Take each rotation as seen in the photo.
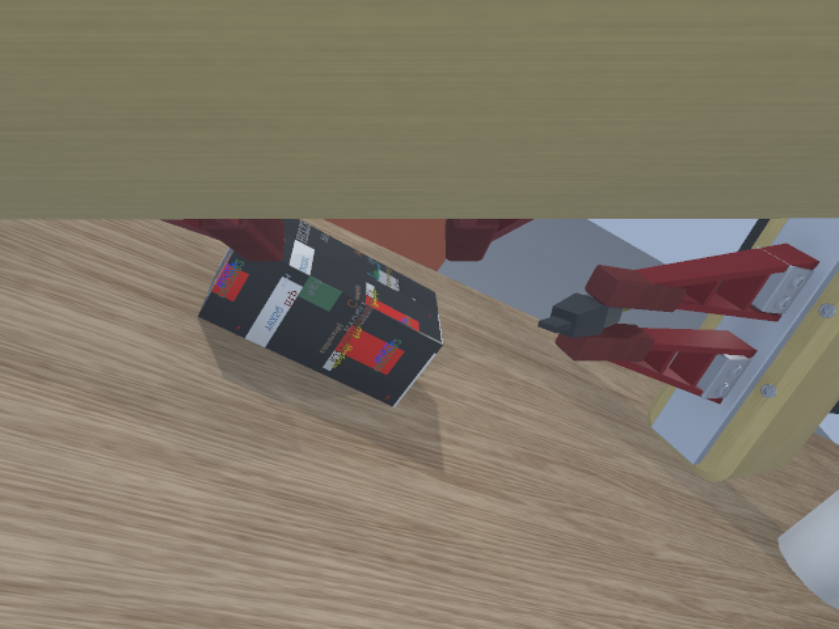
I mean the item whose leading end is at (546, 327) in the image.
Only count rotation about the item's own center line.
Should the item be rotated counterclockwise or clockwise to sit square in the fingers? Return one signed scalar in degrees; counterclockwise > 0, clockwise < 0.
-14
